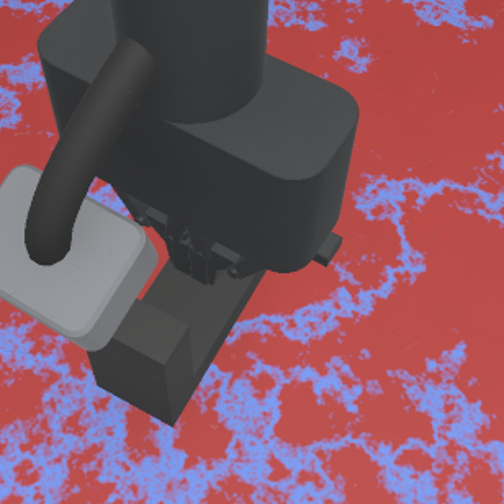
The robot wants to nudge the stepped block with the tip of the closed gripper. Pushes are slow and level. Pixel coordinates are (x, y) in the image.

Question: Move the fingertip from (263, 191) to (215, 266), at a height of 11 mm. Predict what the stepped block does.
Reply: It slides along with almost no turn.

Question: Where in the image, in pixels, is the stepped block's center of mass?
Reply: (167, 329)

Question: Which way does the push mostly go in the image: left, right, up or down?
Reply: down
